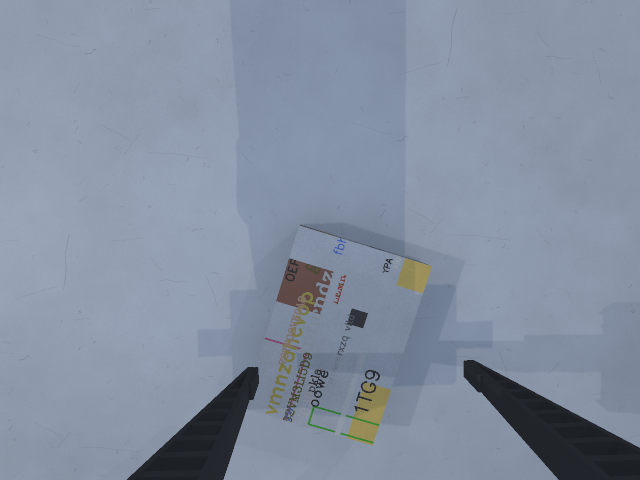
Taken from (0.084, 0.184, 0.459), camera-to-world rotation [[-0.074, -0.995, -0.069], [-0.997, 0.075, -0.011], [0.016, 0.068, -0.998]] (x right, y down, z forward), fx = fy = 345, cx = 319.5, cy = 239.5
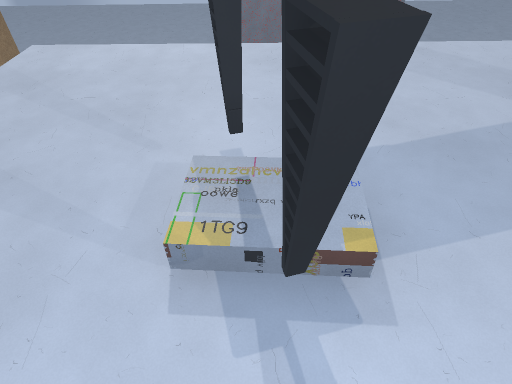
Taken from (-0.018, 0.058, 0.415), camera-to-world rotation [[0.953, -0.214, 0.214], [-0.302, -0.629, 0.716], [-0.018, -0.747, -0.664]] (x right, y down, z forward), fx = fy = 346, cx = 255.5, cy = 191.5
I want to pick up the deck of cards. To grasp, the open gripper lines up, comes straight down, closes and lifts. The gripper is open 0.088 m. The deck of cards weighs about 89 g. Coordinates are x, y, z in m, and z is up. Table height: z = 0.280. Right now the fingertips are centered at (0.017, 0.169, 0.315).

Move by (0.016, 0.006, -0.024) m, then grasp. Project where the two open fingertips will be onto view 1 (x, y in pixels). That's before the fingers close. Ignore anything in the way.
(252, 321) and (429, 316)

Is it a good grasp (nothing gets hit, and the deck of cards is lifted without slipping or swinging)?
Yes.

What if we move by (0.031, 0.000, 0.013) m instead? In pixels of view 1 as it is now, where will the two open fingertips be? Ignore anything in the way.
(246, 312) and (474, 305)

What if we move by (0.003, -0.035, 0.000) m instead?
(340, 361) and (543, 355)

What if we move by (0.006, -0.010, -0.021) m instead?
(285, 341) and (464, 336)

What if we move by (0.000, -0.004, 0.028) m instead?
(257, 411) and (508, 402)

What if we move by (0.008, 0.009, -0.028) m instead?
(248, 335) and (420, 330)

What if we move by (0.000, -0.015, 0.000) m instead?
(293, 372) and (497, 365)

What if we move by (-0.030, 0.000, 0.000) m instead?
(264, 442) and (466, 435)
